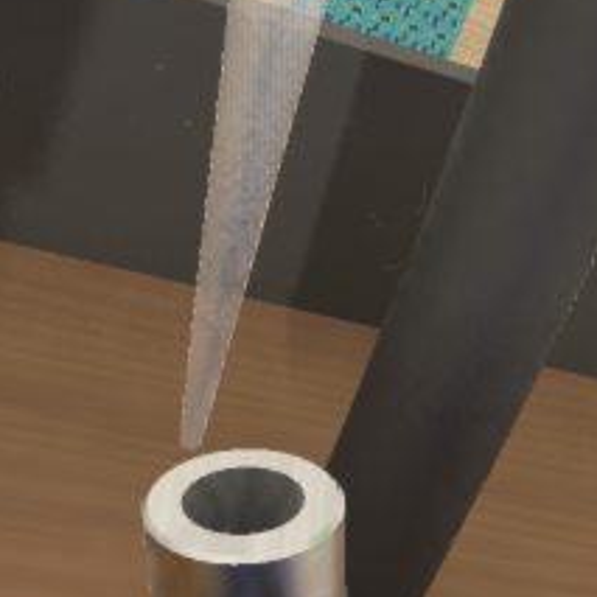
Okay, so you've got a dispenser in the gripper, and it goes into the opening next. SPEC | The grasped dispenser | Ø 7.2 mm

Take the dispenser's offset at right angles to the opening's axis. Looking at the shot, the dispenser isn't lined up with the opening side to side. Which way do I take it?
Right

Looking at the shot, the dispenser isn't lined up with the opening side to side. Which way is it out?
Left

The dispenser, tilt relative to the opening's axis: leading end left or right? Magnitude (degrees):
left, 14 degrees

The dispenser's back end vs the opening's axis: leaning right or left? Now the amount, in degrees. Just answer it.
right, 14 degrees

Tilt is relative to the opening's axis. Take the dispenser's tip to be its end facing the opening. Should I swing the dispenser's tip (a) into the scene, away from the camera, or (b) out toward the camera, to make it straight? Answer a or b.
b

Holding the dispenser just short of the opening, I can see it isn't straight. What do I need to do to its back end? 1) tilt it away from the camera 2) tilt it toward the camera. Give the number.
1

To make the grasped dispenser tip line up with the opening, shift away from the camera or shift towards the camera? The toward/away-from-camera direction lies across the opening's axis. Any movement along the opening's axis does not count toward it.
towards

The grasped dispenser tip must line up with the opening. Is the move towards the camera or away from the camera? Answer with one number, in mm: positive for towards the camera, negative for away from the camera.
+1.6

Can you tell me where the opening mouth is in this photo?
(243, 499)

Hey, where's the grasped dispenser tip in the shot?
(189, 442)

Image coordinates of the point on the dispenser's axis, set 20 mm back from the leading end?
(248, 145)

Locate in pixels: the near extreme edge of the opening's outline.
(246, 534)

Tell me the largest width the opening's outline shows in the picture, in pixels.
124 px

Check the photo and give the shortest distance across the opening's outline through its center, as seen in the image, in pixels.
68 px

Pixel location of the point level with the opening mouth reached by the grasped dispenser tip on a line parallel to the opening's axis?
(194, 490)

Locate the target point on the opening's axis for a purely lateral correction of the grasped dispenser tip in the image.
(240, 452)

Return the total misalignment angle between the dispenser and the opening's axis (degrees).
14 degrees
